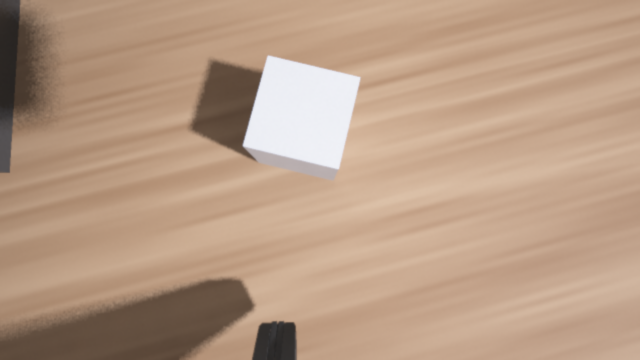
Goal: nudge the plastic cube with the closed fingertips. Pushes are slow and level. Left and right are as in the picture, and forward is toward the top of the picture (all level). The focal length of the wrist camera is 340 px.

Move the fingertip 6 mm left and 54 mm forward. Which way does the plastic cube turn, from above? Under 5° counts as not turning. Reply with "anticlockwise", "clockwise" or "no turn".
clockwise
